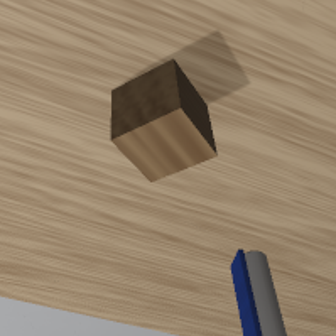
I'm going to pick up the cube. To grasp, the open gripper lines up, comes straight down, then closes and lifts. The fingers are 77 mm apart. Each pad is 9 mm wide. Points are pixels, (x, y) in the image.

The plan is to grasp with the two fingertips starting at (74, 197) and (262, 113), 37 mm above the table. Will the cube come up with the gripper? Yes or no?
No
